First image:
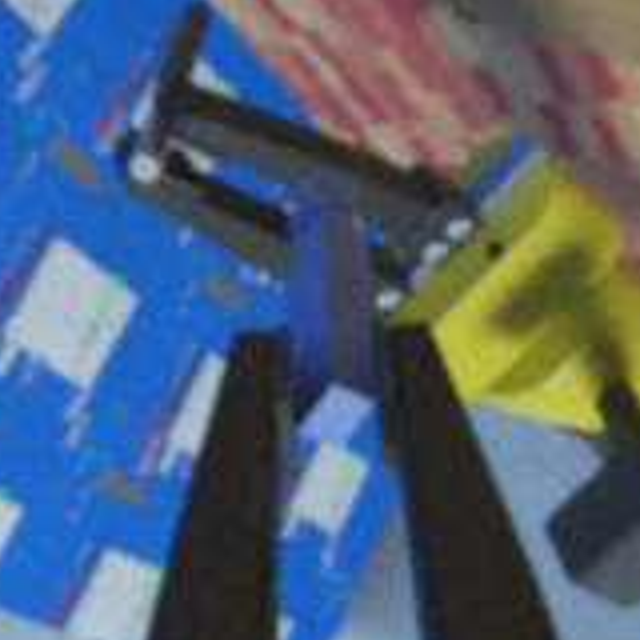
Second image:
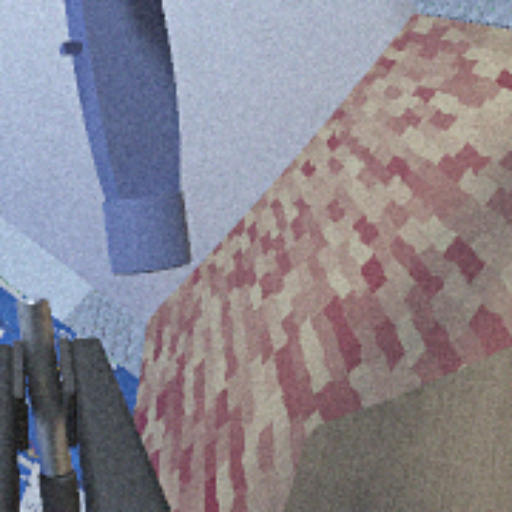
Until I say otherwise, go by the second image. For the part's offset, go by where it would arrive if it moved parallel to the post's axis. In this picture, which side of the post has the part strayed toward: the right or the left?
It has strayed toward the right.

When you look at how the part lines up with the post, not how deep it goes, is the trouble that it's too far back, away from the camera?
No

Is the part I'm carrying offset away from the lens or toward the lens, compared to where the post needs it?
It's offset toward the lens.
